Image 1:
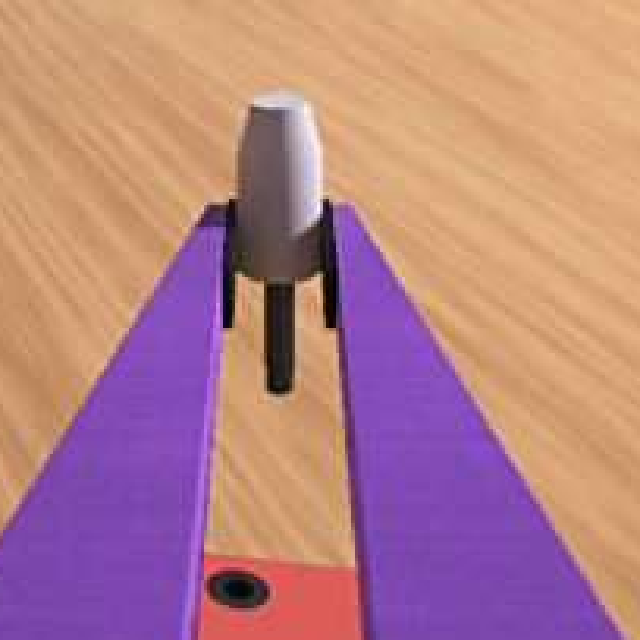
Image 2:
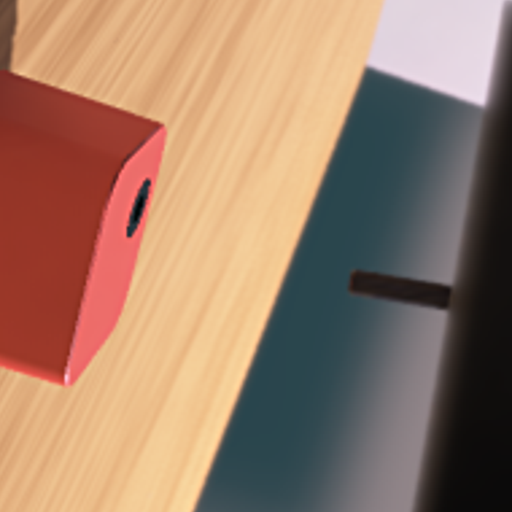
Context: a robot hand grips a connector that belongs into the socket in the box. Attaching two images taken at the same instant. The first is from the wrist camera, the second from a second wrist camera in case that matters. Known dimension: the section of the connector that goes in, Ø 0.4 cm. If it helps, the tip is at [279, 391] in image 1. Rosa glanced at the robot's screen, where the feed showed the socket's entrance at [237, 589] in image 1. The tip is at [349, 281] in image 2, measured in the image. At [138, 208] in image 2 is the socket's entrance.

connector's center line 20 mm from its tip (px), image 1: [279, 253]
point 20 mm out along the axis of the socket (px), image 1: [259, 469]
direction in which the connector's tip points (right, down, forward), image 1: [0.00, 0.93, 0.37]
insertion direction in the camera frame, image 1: [-0.16, 0.92, 0.37]
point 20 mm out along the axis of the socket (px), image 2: [271, 251]
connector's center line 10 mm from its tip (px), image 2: [416, 292]
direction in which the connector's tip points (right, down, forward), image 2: [-0.98, -0.17, -0.07]
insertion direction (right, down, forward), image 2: [-0.94, -0.31, -0.11]
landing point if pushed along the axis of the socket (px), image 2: [138, 212]
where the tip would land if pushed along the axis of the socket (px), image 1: [243, 588]

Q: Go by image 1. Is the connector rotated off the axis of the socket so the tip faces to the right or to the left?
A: right

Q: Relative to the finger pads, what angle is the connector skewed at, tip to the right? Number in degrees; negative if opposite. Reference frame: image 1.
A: 0
